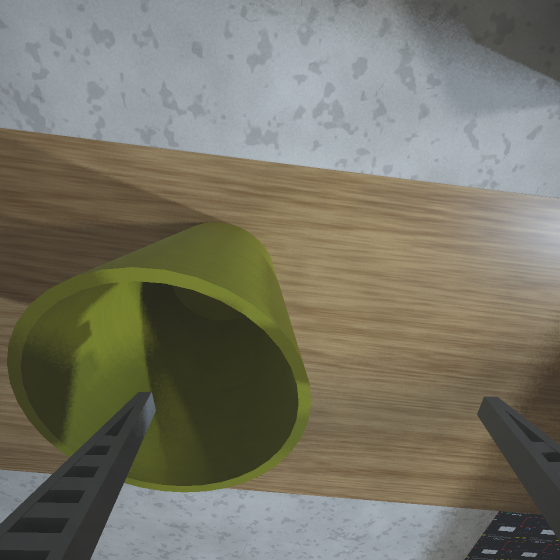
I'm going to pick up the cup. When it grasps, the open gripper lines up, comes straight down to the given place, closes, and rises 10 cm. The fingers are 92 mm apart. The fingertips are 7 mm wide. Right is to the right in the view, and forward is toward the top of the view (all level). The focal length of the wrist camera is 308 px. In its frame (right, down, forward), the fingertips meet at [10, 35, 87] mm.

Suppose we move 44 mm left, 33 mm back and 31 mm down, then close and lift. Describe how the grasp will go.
It slips out as the fingers close.

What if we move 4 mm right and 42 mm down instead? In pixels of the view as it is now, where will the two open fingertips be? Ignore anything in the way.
[203, 320] and [430, 322]

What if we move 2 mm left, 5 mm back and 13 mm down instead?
[164, 381] and [444, 385]
